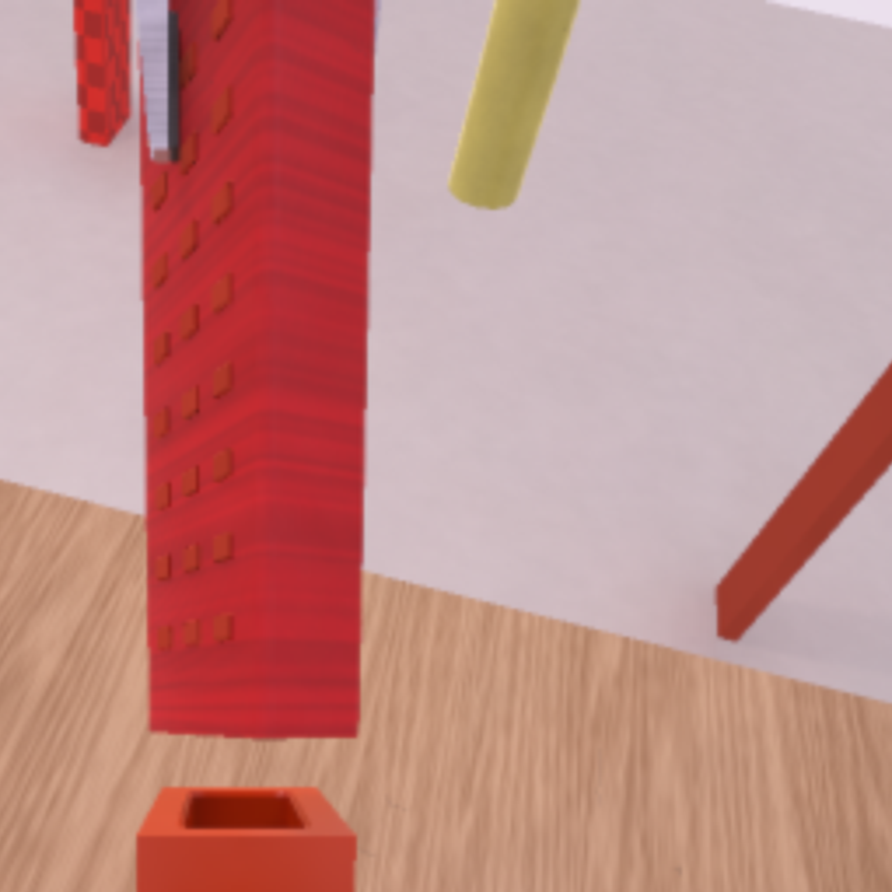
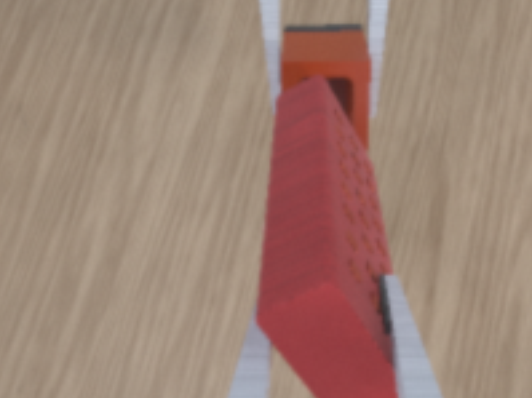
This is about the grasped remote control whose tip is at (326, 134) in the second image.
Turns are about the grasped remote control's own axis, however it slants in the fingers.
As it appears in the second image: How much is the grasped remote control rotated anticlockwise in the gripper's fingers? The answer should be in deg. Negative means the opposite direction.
28

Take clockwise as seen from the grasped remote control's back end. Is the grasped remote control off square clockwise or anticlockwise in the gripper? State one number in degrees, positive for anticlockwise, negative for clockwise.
28
